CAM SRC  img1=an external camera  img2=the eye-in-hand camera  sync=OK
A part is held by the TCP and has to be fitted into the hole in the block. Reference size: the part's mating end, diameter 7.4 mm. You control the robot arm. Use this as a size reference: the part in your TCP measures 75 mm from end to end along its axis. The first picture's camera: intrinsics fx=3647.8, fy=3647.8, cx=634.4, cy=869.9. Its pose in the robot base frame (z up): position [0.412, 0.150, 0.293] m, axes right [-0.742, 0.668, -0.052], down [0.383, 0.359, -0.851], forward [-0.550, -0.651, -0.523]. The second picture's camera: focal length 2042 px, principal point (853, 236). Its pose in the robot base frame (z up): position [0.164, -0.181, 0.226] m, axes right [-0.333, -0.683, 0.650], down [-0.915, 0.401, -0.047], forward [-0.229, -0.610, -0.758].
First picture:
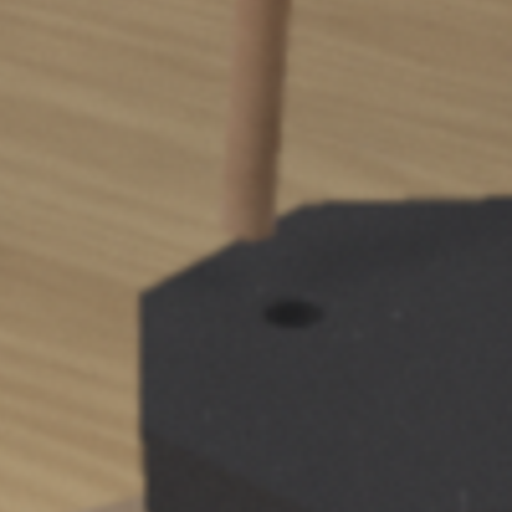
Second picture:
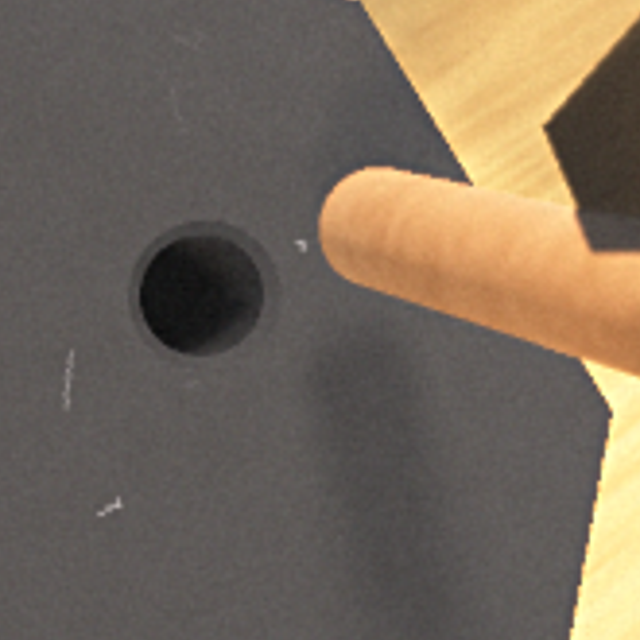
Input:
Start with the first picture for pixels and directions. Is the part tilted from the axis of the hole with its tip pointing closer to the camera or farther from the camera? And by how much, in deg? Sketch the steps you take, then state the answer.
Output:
If it were straight, the part would be seen about 60° from end-on
It's seen about 66° from end-on
Its tail end leans 66 - 60 = 6° farther from the camera, so its tip points closer to the camera
Final answer: 6 deg closer
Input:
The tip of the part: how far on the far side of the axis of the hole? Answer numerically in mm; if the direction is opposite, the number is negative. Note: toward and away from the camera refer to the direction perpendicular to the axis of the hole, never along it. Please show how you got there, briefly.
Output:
The first picture: tip at (247, 228), hole at (294, 309)
The second picture: tip at (376, 227), hole at (206, 295)
Let g be the gap along the axis, d the offset away from the first picture's camera, and s the offset to the right in the first picture
s ≈ -5.9 mm
In the first picture it looks 11.1 mm out along the axis: 0.86 g + 0.51 d = 11.1
In the second picture it looks 10.0 mm out along the axis: 0.24 g + 0.95 d - 0.17 s = 10.0
Solving: g = 8.6 mm, d = 7.3 mm
Final answer: 7.3
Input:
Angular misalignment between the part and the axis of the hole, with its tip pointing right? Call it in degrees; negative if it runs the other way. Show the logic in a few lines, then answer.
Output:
Tip at (247, 228)
30 mm back along its center line: (262, 17)
If it were straight, that would be at (237, 25)
The difference has a component of 25.2 px right
At about 7.68 px/mm, that's 25.2 / 7.68 = 3.3 mm
Its tail end leans asin(3.3 / 30) = 6° that way, so its tip points left
Final answer: -6
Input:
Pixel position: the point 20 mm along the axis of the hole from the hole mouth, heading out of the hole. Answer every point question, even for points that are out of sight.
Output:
(289, 178)
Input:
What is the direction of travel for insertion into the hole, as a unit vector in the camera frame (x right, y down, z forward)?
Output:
[-0.02, 0.77, 0.64]
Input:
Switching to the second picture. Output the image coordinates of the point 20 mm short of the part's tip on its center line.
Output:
(518, 265)
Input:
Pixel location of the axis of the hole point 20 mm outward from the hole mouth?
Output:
(298, 297)
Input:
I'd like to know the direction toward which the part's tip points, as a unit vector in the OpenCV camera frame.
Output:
[-0.57, -0.11, 0.81]
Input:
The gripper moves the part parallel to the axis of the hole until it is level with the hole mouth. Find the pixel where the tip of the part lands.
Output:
(334, 230)
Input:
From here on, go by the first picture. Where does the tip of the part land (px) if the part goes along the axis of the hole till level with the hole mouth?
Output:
(250, 283)
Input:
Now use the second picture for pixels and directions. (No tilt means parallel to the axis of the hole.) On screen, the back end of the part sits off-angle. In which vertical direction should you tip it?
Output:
Up
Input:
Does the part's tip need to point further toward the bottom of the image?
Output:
Yes
